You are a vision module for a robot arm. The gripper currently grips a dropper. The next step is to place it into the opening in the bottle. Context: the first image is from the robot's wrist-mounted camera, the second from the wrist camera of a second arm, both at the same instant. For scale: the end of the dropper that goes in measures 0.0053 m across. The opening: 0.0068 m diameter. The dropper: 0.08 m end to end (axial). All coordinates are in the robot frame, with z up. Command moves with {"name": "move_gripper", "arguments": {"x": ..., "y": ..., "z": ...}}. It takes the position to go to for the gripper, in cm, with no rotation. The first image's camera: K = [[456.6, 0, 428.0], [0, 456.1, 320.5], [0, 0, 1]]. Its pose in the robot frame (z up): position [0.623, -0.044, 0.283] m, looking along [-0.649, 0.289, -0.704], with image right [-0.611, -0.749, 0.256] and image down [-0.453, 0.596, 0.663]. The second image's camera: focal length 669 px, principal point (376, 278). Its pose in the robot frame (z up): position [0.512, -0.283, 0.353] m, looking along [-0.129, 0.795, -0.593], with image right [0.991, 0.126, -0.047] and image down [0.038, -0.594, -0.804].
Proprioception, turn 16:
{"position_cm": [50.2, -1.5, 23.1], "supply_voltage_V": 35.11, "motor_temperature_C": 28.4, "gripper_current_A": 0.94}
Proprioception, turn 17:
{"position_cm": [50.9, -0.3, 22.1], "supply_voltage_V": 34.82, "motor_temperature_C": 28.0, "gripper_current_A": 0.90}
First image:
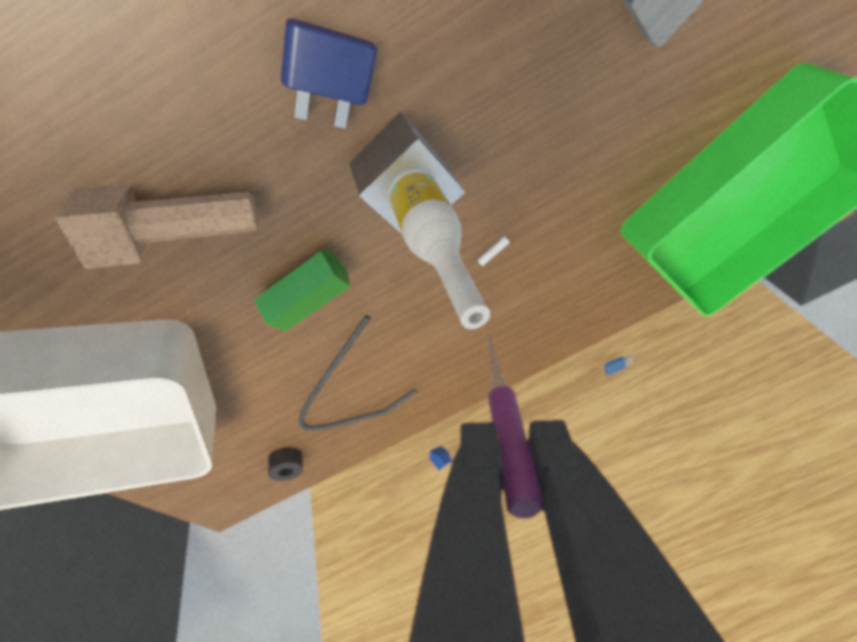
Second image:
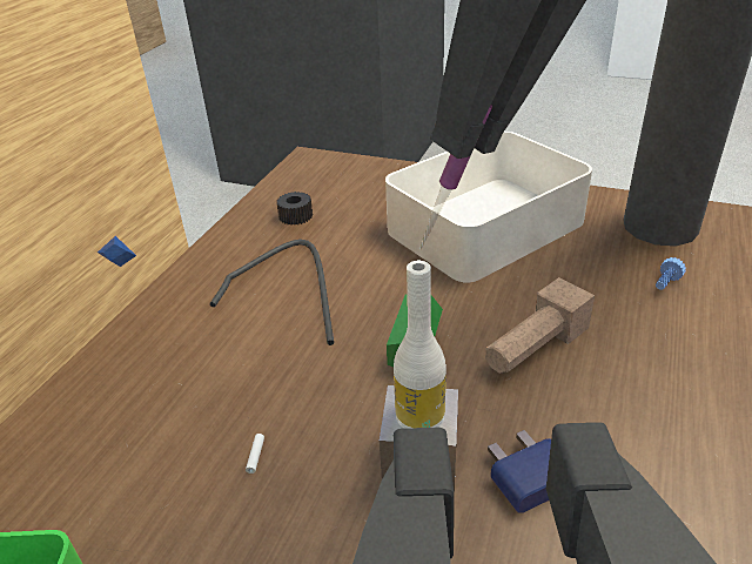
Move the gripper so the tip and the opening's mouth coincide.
{"name": "move_gripper", "arguments": {"x": 50.8, "y": -0.1, "z": 20.9}}

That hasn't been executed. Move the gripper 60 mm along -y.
{"name": "move_gripper", "arguments": {"x": 50.9, "y": -6.3, "z": 22.1}}
